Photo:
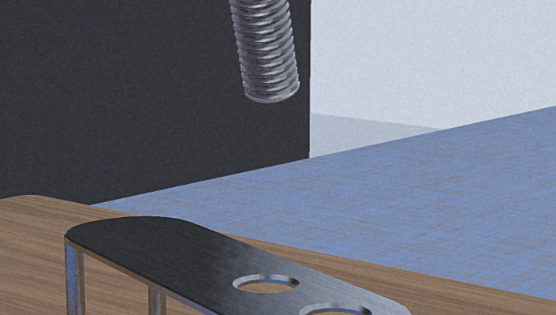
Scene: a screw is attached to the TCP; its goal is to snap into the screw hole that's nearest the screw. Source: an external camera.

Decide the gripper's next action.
Tilt the screw's back end 8 degrees right and 24 degrees farther from the camera, pivoting on its tip. Shift the screw 1.1 mm left and 4.3 mm farther from the camera. Then push it straight in.
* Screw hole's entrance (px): (266, 283)
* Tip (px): (272, 88)
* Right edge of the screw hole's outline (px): (295, 283)
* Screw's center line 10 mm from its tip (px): (265, 47)
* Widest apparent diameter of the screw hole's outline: 58 px
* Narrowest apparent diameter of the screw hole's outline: 17 px
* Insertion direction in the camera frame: [-0.01, 0.98, 0.20]
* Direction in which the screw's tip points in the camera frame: [0.11, 0.80, 0.59]
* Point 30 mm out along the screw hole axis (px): (266, 148)
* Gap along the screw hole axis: 43.4 mm
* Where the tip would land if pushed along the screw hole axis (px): (271, 289)
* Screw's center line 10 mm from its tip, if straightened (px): (272, 40)
